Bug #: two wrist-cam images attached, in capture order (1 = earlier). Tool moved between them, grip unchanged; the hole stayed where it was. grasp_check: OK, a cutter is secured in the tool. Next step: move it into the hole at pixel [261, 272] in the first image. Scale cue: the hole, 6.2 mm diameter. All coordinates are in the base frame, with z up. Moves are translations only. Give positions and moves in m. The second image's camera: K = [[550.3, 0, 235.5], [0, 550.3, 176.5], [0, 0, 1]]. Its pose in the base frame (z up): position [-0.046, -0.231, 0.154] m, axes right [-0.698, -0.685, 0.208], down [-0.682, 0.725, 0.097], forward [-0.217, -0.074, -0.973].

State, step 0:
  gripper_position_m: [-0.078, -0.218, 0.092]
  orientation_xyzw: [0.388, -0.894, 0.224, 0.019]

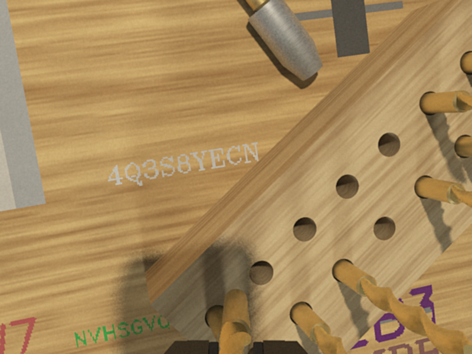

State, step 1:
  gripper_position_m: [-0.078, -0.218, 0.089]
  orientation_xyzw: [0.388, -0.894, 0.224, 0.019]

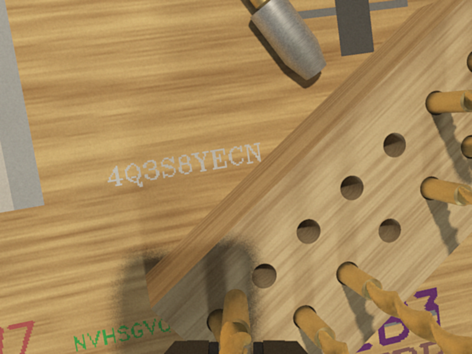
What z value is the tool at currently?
0.089 m
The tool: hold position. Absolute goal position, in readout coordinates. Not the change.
[-0.078, -0.218, 0.089]
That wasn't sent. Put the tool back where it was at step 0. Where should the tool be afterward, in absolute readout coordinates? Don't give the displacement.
[-0.078, -0.218, 0.092]
